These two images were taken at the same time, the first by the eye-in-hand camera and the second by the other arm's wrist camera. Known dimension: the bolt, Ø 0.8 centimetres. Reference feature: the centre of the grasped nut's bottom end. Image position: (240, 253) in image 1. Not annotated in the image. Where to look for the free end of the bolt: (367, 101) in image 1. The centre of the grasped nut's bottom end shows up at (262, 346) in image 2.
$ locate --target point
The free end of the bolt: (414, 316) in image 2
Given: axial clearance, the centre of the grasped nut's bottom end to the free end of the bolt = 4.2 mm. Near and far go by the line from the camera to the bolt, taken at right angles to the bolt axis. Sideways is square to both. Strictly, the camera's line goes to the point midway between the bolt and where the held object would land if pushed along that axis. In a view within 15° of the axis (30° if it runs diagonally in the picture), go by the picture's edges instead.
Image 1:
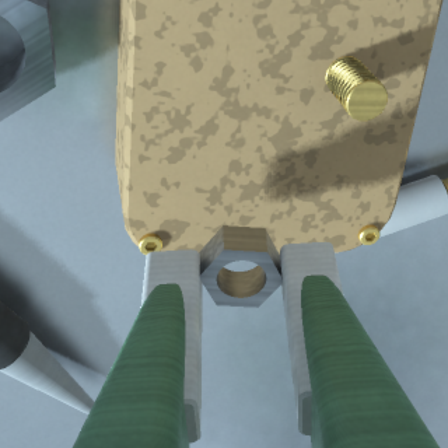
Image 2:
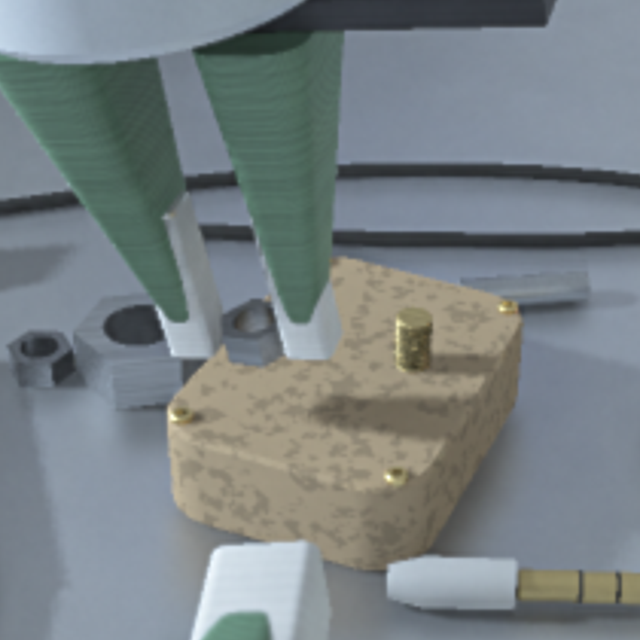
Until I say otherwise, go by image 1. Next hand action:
Tilt the grasped nut's rear end 11° right, pivoting on its leading end. Shift the grasped nut 32.8 mm right and 12.2 mm closer to the camera. Then guide it straight on.
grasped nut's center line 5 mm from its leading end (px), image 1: (241, 272)
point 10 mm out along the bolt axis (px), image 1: (389, 127)
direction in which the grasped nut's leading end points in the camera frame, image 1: [-0.05, -0.55, 0.84]
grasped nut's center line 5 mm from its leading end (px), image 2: (256, 326)
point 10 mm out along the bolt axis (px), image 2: (415, 276)
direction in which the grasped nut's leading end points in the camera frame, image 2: [0.09, 0.80, 0.60]
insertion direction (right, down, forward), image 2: [-0.10, 0.82, 0.57]
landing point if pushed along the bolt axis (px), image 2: (262, 363)
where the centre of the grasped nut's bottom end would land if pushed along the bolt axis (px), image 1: (235, 240)

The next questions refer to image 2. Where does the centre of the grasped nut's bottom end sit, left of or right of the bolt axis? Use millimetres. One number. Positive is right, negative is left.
-30.7
